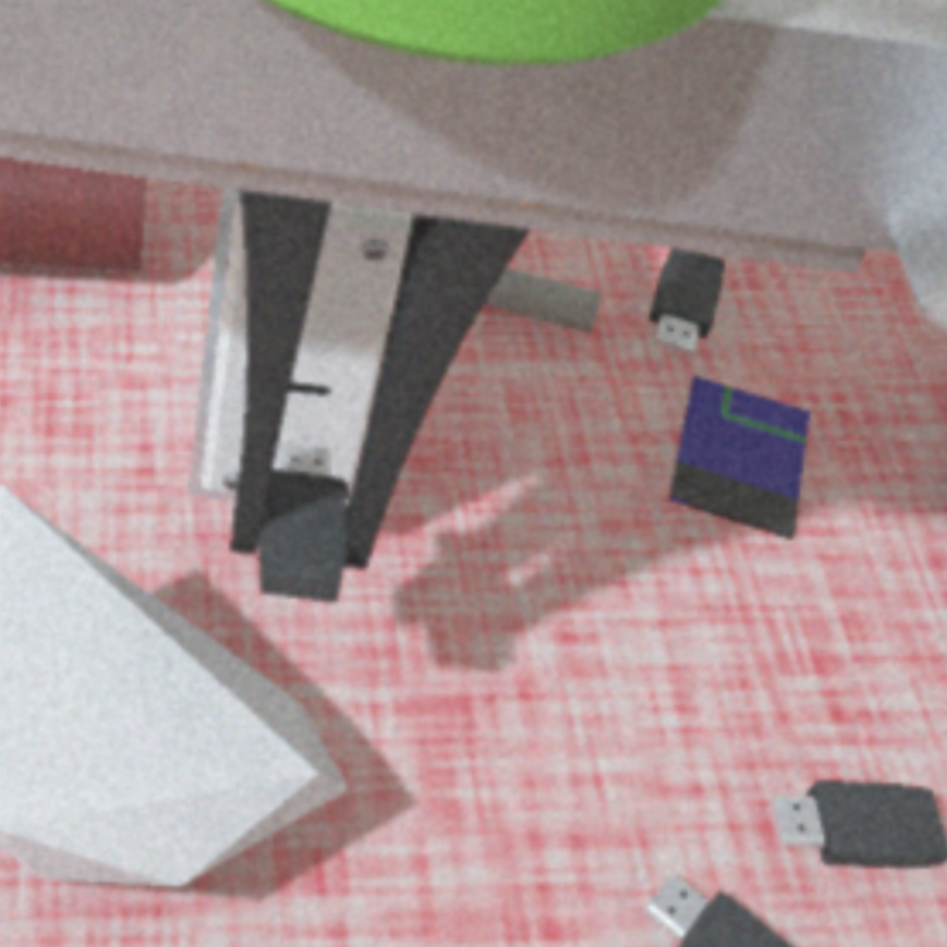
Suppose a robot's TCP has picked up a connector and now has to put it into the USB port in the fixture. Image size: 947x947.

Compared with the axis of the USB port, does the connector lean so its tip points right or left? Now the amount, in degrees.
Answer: 1 degree left
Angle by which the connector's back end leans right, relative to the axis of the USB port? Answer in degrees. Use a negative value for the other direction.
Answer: 1
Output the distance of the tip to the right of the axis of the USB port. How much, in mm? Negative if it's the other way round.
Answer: 1
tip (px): (306, 449)
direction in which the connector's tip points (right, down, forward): [0.07, -0.60, 0.80]
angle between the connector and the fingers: 90 degrees
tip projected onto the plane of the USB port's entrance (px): (309, 390)
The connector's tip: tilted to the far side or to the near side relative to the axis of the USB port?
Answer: far side
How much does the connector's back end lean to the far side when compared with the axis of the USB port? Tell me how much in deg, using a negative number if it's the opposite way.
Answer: -7
